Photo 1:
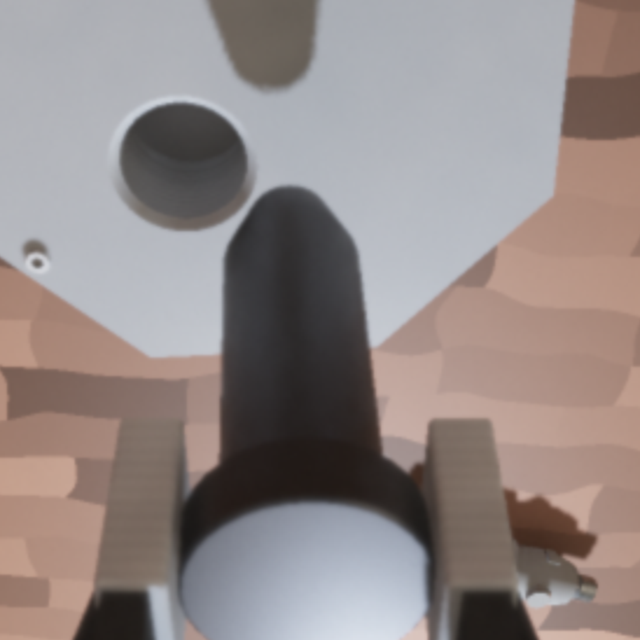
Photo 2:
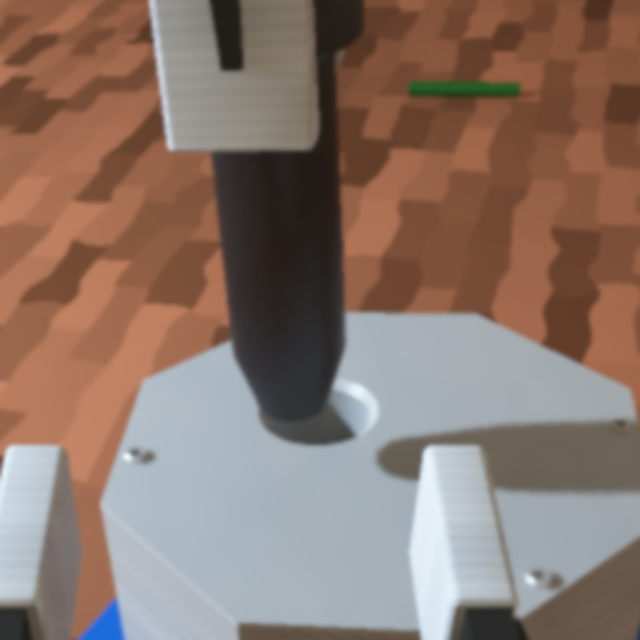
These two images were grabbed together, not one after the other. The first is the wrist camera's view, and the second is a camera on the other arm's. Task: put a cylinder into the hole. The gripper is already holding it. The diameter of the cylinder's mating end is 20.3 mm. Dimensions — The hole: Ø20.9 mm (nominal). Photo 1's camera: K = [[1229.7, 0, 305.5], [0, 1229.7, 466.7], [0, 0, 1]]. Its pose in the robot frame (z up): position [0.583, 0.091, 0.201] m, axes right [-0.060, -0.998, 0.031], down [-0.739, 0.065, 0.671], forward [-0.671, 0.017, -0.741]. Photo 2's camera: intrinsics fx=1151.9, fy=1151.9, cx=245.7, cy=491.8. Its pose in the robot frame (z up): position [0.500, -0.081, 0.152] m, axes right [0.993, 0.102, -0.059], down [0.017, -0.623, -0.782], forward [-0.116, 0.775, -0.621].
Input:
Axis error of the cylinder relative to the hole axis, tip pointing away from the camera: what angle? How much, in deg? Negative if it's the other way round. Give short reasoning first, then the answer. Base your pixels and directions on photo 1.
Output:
If it were straight, the cylinder would be seen about 31° from end-on
It's seen about 32° from end-on
Its rear end leans 32 - 31 = 1° away from the camera, so its tip points toward the camera
=> -1

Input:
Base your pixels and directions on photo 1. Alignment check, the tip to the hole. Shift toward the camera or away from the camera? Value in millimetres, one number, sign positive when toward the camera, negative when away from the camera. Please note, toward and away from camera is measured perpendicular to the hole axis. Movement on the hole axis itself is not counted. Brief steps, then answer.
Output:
Photo 1: tip at (289,221), hole at (183,166)
Photo 2: tip at (293,401), hole at (318,410)
Let g be the gap along the axis, d the offset away from photo 1's camera, and s the offset to the right in photo 1
s ≈ 17.0 mm
In photo 1 it looks 6.4 mm out along the axis: 0.48 g + 0.87 d - 0.08 s = 6.4
In photo 2 it looks 1.7 mm out along the axis: 0.82 g + 0.1 d - 0.56 s = 1.7
Solving: g = 13.5 mm, d = 1.5 mm
=> 1.5

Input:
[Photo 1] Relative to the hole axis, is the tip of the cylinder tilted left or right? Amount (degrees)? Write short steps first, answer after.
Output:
Tip at (289,221)
50 mm back along its center line: (300,438)
If it were straight, that would be at (297,430)
The difference has a component of 2.8 px right
At about 7.95 px/mm, that's 2.8 / 7.95 = 0.4 mm
Its rear end leans asin(0.4 / 50) = 0° that way
=> 0°
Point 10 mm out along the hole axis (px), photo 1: (180,198)
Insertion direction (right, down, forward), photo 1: [-0.03, -0.67, 0.74]
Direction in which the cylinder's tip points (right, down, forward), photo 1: [-0.04, -0.69, 0.72]
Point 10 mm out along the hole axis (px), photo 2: (317,368)
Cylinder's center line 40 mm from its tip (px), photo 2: (278,197)
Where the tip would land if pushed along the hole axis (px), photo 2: (295,459)
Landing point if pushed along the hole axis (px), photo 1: (287,178)
